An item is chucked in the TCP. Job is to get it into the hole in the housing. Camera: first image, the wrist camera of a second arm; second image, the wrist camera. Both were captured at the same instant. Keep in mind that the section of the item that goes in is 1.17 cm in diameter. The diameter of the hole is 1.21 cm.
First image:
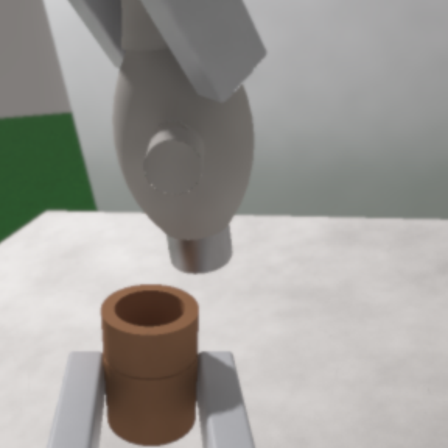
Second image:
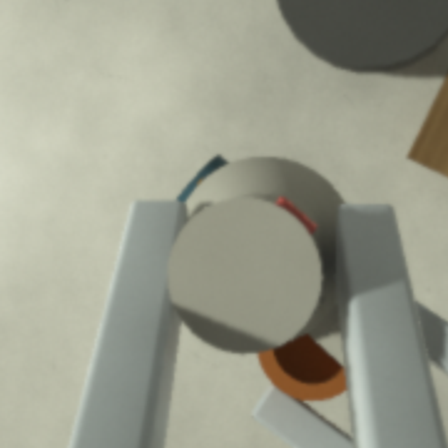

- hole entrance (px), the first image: [149, 307]

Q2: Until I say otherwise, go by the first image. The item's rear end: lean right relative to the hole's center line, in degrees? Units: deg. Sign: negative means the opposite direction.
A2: -9

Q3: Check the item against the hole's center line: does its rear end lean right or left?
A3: left

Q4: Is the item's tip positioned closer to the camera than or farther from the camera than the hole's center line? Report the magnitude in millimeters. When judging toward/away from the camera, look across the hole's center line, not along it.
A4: farther, 14 mm

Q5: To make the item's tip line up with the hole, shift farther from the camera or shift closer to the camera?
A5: closer
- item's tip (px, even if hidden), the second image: [276, 234]
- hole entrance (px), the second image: [312, 342]
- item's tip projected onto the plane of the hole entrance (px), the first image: [201, 270]
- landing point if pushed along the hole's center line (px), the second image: [276, 236]
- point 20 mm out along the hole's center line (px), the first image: [148, 195]
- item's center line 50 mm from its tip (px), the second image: [248, 270]
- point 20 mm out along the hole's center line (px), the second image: [315, 342]
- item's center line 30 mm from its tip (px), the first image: [177, 97]
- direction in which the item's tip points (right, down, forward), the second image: [0.08, 0.07, 0.99]

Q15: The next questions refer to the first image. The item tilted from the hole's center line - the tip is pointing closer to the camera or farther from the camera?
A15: farther

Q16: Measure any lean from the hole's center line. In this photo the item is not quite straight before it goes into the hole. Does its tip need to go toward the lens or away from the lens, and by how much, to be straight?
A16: Toward the lens, 4°
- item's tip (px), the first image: [201, 258]
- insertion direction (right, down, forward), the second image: [0.05, 0.24, 0.97]
